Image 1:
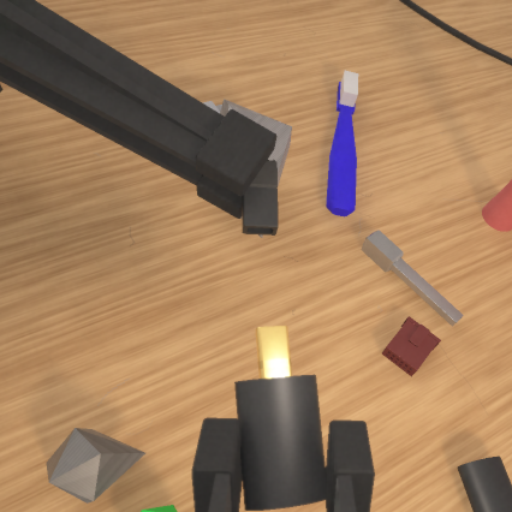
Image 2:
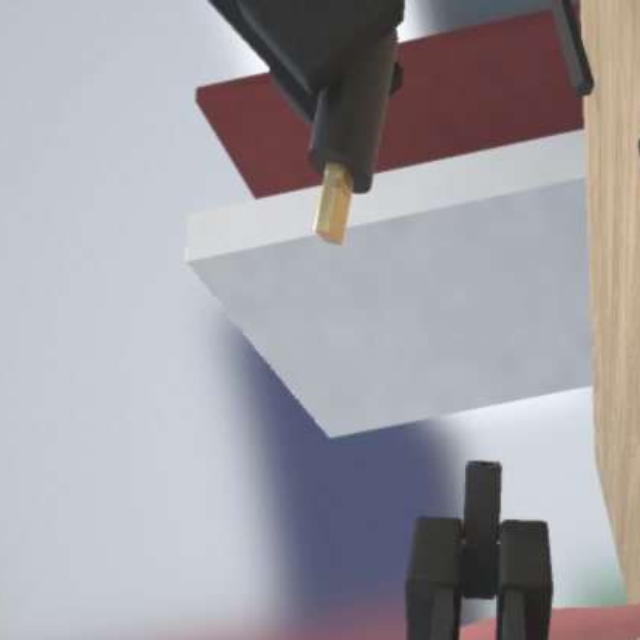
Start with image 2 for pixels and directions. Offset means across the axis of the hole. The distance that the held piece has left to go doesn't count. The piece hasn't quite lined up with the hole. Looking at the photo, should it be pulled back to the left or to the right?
It should be pulled back to the right.

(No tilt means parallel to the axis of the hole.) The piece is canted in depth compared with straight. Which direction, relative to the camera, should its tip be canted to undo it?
Away from the camera

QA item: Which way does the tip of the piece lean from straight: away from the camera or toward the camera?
The tip leans 4.4° toward the camera.

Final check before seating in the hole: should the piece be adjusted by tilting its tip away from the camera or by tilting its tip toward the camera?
It should be adjusted by tilting its tip 4.4° away from the camera.

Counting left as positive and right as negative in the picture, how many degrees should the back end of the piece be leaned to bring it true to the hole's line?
8.1°
